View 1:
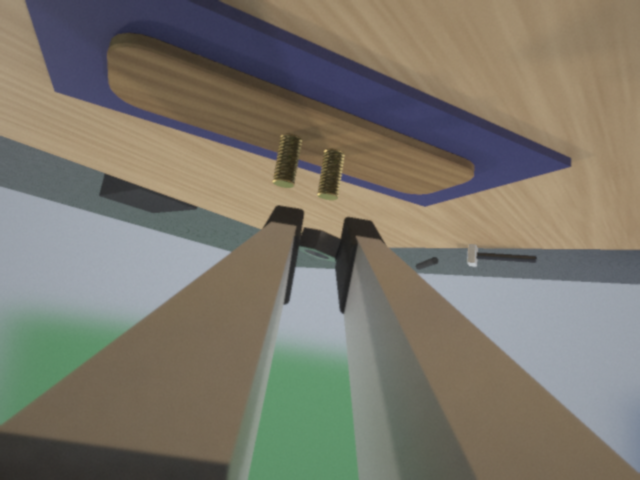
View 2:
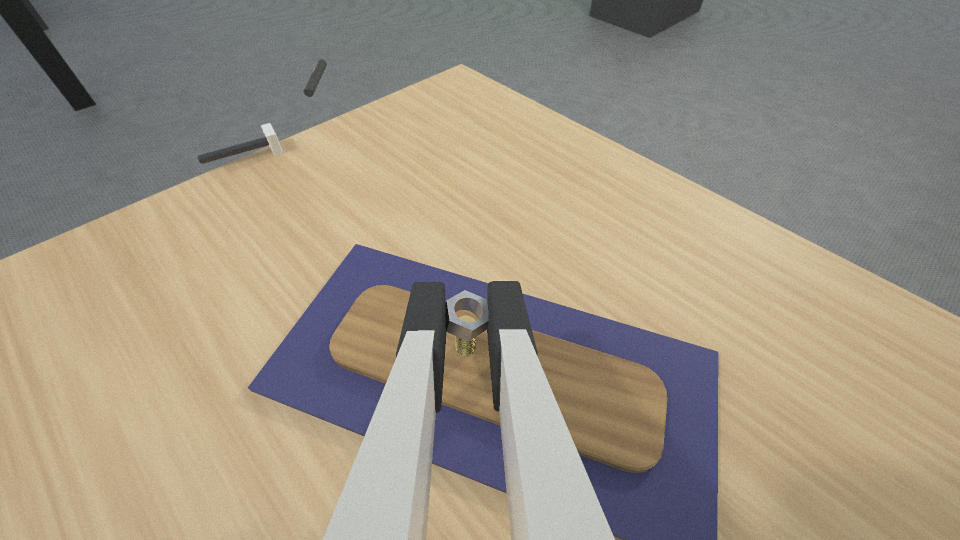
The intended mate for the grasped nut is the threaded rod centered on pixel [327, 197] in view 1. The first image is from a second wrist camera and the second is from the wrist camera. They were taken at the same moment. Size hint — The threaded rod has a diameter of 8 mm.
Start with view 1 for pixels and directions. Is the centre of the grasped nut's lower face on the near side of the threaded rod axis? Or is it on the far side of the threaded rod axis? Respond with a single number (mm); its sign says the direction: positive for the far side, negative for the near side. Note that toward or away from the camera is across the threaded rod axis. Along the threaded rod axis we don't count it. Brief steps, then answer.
View 1: leading end at (323, 235), threaded rod at (327, 197)
View 2: leading end at (464, 321), threaded rod at (465, 324)
Let g be the gap along the axis, d the offset away from view 1's camera, and s the offset to the right in view 1
s ≈ 0.6 mm
In view 1 it looks 12.6 mm out along the axis: 0.96 g + 0.29 d = 12.6
In view 2 it looks 0.8 mm out along the axis: 0.53 g + 0.85 d - 0.03 s = 0.8
Solving: g = 15.8 mm, d = -8.9 mm
=> -8.9

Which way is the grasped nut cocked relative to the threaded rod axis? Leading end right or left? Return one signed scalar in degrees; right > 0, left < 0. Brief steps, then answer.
Leading end at (323, 235)
10 mm back along its center line: (313, 263)
If it were straight, that would be at (318, 264)
The difference has a component of 5.6 px left
At about 3.05 px/mm, that's 5.6 / 3.05 = 1.8 mm
Its rear end leans asin(1.8 / 10) = 10° that way, so its leading end points right
=> 10
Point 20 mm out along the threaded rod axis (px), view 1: (319, 251)
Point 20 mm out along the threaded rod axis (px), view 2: (464, 291)
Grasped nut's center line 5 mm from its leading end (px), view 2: (467, 312)
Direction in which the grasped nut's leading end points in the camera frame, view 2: [-0.20, 0.62, 0.75]
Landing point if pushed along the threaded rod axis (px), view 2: (465, 346)
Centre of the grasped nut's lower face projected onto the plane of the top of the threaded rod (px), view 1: (330, 189)

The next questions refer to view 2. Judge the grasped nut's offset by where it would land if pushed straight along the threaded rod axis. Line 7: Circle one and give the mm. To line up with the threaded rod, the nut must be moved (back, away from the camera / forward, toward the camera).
Back, away from the camera, 9.0 mm

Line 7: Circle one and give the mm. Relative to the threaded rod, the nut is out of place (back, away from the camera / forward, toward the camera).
Forward, toward the camera, 9.0 mm
